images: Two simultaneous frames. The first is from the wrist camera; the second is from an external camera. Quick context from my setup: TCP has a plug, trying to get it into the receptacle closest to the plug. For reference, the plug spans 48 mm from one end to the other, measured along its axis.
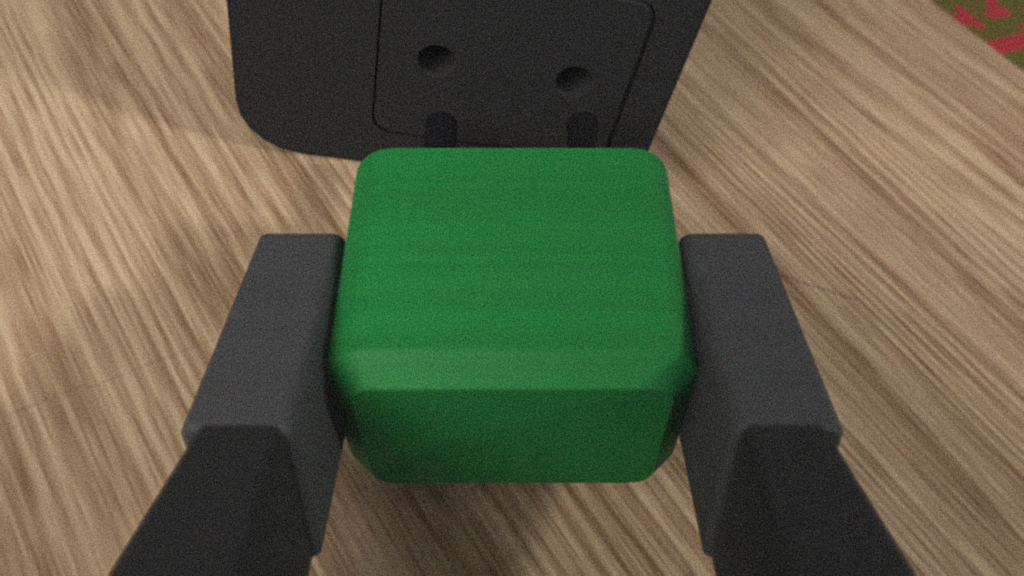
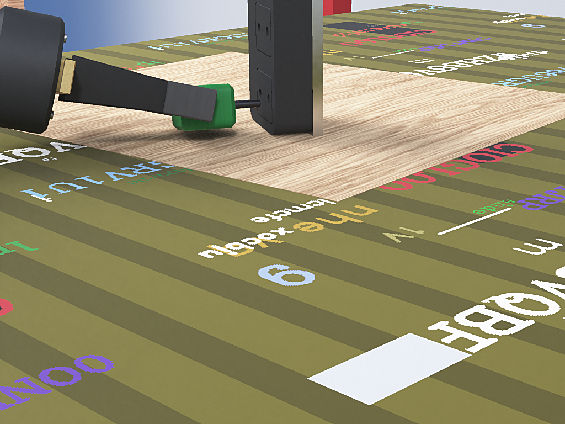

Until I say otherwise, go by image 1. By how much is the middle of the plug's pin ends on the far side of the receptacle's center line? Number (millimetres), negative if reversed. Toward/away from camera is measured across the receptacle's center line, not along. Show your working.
Image 1: tip at (511, 121), receptacle at (506, 72)
Image 2: tip at (256, 103), receptacle at (264, 96)
Let g be the gap along the axis, d the offset away from image 1's camera, and s the offset to the right in image 1
s ≈ 0.8 mm
In image 1 it looks 6.5 mm out along the axis: 0.62 g + 0.79 d = 6.5
In image 2 it looks 5.2 mm out along the axis: 0.97 g + 0.01 d - 0.25 s = 5.2
Solving: g = 5.5 mm, d = 3.9 mm
=> 3.9
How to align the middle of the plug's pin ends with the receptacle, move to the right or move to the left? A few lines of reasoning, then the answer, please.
Tip at (511, 121), receptacle at (506, 72)
Gap along the axis ≈ 5.5 mm
Pushed straight in, it lands at (511, 94)
Its miss has a component of 5.7 px to the right
Scale that way ≈ 7.27 px/mm
Offset = 5.7 / 7.27 = 0.8 mm
=> Left
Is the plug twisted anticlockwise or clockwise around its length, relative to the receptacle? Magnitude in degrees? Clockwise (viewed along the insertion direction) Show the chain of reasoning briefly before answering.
Across its tip, its midline runs from (426, 121) to (597, 121)
Matched to the receptacle, that would run from (426, 109) to (594, 133)
So it's rolled about 10° anticlockwise
=> 10 deg anticlockwise
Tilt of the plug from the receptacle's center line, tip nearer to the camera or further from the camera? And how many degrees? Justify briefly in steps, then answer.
If it were straight, the plug would be seen about 41° from end-on
It's seen about 41° from end-on
Its tail end leans 41 - 41 = 0°
=> 0 deg
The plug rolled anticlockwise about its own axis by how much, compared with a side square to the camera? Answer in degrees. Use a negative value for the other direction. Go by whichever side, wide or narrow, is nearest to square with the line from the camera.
0
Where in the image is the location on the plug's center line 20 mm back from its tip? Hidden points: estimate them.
(511, 232)
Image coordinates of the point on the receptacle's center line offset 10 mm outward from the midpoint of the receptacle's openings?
(505, 121)
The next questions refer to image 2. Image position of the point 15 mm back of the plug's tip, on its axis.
(231, 105)
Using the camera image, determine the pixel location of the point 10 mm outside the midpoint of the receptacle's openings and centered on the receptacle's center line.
(247, 97)
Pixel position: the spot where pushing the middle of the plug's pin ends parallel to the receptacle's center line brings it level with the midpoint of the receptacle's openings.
(265, 102)
